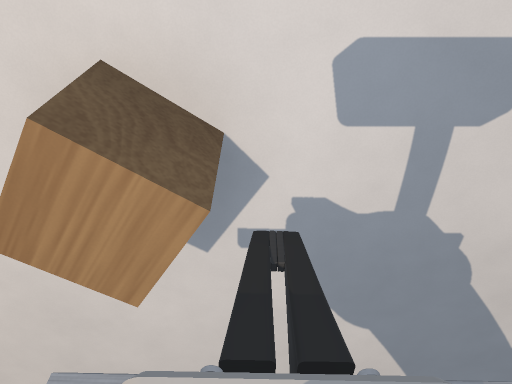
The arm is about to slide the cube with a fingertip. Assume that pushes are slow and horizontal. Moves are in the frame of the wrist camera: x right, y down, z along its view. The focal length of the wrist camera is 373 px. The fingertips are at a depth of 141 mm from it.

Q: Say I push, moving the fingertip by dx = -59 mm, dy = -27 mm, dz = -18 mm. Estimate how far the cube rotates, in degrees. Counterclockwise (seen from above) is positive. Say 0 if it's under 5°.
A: 45

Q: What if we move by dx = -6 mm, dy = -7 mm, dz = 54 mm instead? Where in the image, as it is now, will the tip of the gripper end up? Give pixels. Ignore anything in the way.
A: (259, 209)

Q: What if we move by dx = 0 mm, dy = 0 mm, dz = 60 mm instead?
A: (269, 222)

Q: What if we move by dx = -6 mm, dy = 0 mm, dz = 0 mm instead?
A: (259, 234)

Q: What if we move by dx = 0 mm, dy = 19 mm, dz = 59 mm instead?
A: (269, 257)

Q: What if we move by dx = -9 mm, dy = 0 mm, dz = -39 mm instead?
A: (250, 250)

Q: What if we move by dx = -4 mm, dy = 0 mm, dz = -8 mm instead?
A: (265, 237)

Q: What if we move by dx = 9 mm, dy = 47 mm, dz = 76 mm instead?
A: (285, 301)
